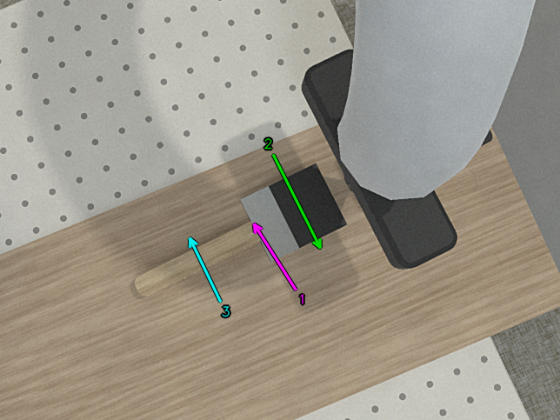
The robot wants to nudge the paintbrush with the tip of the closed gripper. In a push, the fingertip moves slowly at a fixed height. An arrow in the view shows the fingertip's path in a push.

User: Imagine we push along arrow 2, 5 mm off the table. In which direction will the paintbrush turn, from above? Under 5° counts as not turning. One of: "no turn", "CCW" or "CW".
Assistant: CW
